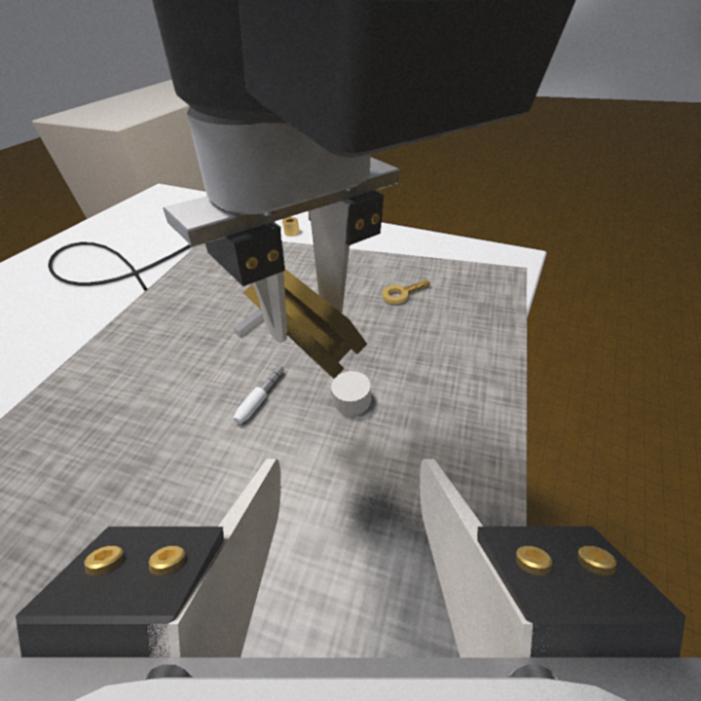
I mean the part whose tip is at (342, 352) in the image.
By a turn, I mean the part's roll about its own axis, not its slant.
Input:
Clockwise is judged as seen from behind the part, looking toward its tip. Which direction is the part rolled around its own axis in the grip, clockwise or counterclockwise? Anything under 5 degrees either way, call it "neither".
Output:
Clockwise
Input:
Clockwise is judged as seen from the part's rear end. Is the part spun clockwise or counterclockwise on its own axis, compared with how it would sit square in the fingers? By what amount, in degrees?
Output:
29 degrees clockwise
